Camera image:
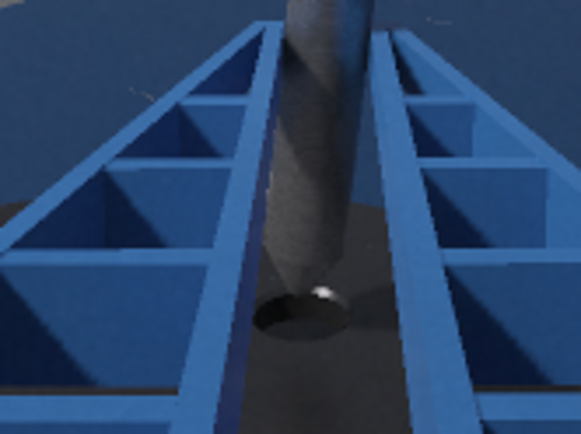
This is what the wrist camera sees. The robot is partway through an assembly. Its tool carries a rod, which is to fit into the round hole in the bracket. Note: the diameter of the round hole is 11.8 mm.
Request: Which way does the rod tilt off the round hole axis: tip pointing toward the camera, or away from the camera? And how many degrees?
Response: 1.2 deg away
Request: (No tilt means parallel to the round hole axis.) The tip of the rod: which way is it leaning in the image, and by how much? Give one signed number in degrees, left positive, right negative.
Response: 5.0°
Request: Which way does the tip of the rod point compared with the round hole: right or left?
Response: Left
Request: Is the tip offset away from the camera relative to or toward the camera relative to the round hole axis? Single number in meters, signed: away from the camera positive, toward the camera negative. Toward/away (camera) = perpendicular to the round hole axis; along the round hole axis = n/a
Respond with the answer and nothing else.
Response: -0.005
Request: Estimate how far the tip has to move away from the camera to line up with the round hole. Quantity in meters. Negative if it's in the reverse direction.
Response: +0.005
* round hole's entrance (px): [301, 312]
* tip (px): [299, 290]
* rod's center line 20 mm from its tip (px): [316, 133]
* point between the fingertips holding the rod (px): [326, 41]
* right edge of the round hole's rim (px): [347, 312]
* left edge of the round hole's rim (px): [254, 312]
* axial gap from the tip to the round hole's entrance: 0.006 m
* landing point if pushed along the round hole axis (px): [298, 332]
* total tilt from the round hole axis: 5.1 deg
